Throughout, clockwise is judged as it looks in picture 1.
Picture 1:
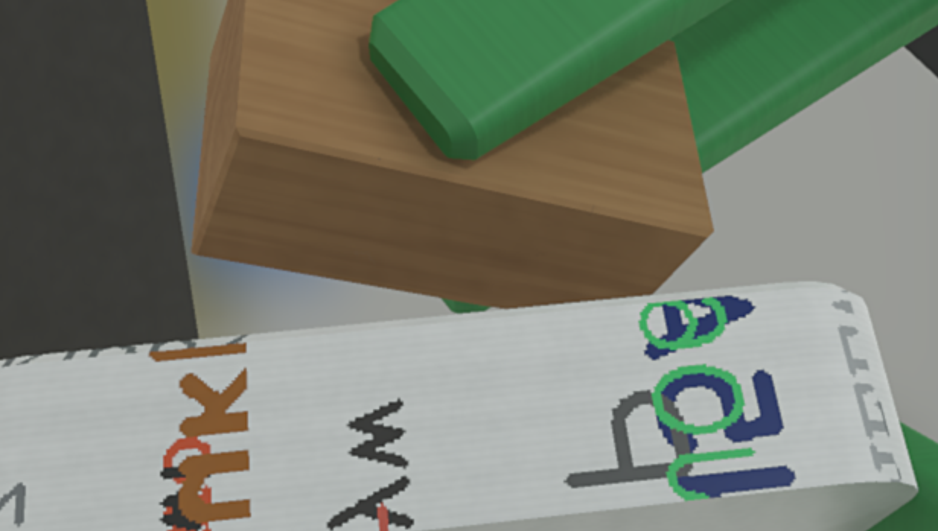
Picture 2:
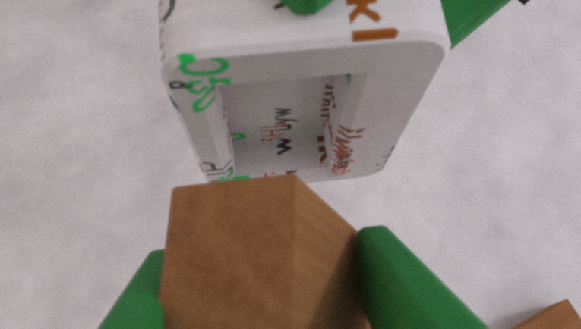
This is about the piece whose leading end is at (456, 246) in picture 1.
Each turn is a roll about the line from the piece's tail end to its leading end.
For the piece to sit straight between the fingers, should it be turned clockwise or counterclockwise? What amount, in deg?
Counterclockwise, 23°
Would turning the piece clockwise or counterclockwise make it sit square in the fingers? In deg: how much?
Counterclockwise, 23°
